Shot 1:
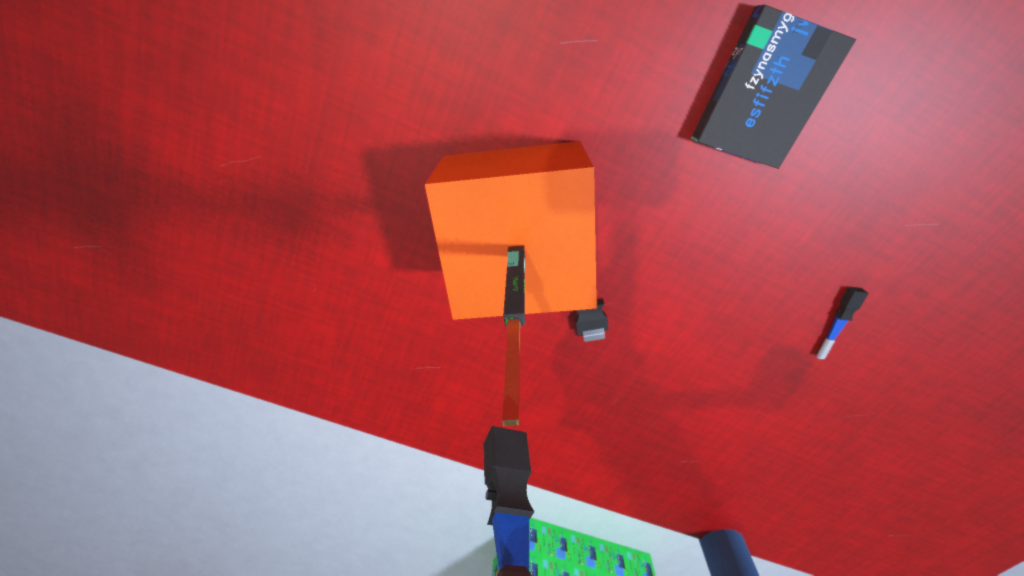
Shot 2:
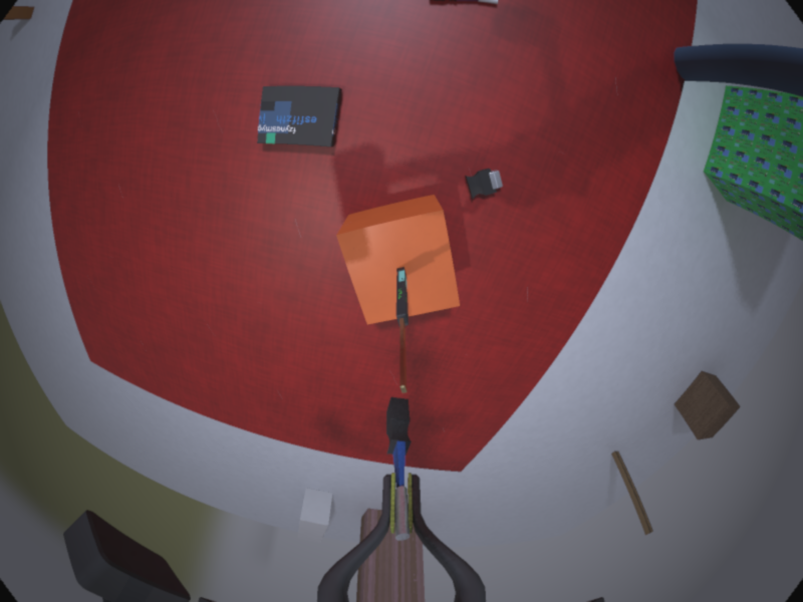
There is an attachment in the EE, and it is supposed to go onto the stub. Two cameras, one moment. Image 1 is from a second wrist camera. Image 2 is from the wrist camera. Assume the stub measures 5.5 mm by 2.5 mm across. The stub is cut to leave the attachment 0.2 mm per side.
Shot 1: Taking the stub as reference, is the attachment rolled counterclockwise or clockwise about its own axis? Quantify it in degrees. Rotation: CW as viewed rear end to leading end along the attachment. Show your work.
Across its leading end, its midline runs from [487, 434] to [522, 440]
Matched to the stub, that would run from [486, 439] to [523, 435]
So it's rolled about 26° clockwise
=> clockwise, 26°
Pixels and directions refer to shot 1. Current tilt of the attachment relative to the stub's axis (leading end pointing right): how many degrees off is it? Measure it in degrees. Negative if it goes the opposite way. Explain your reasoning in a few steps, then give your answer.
Leading end at [505, 437]
30 mm back along its center line: [511, 529]
If it were straight, that would be at [500, 526]
The difference has a component of 10.7 px right
At about 3.77 px/mm, that's 10.7 / 3.77 = 2.8 mm
Its rear end leans asin(2.8 / 30) = 5° that way, so its leading end points left
=> -5
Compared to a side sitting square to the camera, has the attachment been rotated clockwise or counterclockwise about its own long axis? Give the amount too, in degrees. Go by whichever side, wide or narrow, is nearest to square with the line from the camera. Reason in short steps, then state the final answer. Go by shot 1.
Across its leading end, its midline runs from [487, 434] to [522, 440]
Square to the camera, that would run from [486, 439] to [523, 435]
So it's rolled about 22° clockwise
=> clockwise, 22°
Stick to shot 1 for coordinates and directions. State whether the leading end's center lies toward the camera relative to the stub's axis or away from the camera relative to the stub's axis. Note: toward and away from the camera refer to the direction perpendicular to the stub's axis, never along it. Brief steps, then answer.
Shot 1: leading end at [505, 437], stub at [510, 424]
Shot 2: leading end at [397, 405], stub at [403, 390]
Let g be the gap along the axis, d the offset away from shot 1's camera, and s the offset to the right in shot 1
s ≈ -1.7 mm
In shot 1 it looks 4.2 mm out along the axis: 0.73 g + 0.69 d = 4.2
In shot 2 it looks -3.3 mm across the axis (right is positive): 1.0 d - 0.08 s = -3.3
Solving: g = 9.0 mm, d = -3.4 mm
=> toward
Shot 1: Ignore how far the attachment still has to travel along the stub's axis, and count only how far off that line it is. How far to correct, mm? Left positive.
-1.7 mm
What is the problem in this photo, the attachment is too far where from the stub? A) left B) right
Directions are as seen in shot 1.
A
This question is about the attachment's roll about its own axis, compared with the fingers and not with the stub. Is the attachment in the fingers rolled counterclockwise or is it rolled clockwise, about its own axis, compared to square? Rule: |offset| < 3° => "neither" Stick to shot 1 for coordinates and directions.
clockwise
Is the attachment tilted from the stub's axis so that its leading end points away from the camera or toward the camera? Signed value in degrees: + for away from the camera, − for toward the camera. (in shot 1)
-2
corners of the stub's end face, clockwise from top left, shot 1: [504, 423], [516, 422], [516, 425], [504, 425]
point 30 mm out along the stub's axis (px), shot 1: [507, 503]
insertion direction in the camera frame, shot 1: [0.02, -0.49, 0.87]
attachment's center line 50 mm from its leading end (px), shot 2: [400, 492]
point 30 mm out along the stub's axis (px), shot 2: [404, 438]
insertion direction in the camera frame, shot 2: [-0.01, -0.51, 0.86]
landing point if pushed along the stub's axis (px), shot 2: [397, 392]
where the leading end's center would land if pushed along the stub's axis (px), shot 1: [506, 416]
